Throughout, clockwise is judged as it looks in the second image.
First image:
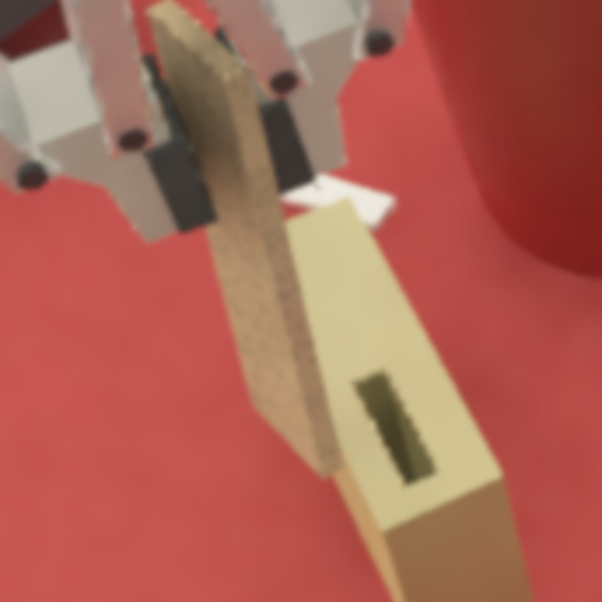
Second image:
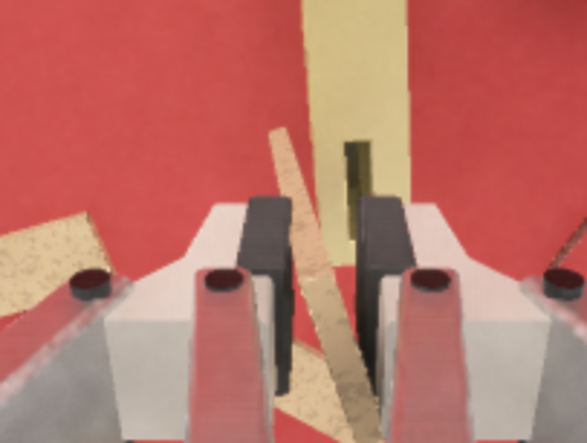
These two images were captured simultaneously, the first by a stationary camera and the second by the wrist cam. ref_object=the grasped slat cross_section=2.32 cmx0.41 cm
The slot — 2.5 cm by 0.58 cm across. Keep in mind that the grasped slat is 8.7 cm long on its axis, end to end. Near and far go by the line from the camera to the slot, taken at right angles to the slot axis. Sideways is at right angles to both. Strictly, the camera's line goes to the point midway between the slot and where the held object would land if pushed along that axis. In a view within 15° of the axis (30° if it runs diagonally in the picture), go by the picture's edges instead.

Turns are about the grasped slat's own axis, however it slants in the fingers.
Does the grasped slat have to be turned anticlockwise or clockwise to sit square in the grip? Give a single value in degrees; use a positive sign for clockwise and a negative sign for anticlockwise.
17
